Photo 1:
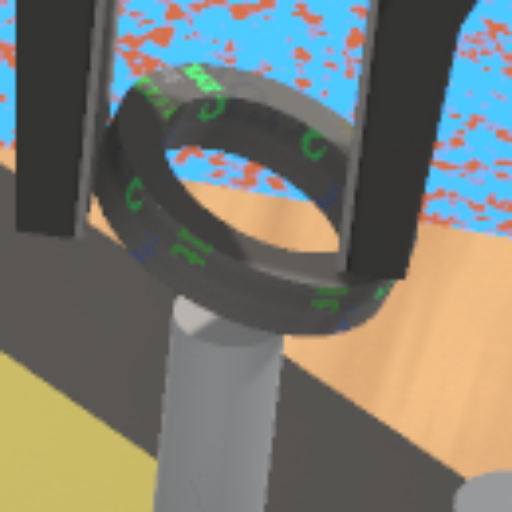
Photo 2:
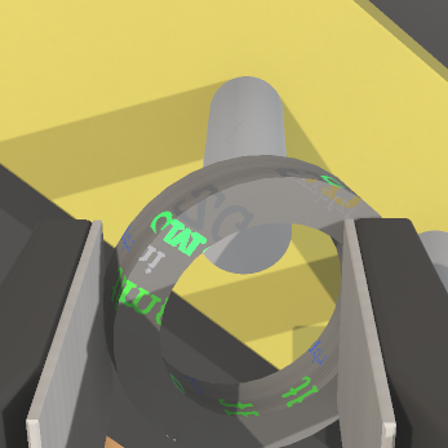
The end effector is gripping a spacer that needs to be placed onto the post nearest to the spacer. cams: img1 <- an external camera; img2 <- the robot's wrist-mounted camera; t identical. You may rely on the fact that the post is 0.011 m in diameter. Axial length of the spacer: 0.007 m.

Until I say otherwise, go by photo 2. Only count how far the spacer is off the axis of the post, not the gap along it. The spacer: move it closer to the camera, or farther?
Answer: Closer

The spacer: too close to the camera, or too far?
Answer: Too far

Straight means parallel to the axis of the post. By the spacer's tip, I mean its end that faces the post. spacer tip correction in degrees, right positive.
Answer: 19

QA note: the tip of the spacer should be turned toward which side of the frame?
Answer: Right

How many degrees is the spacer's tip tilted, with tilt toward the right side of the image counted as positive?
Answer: -19°
